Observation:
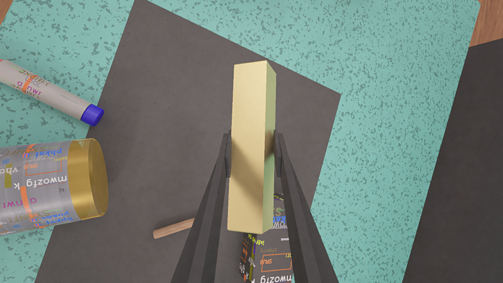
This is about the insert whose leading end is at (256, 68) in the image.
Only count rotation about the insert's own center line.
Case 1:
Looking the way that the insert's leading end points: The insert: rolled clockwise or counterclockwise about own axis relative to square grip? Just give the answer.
counterclockwise
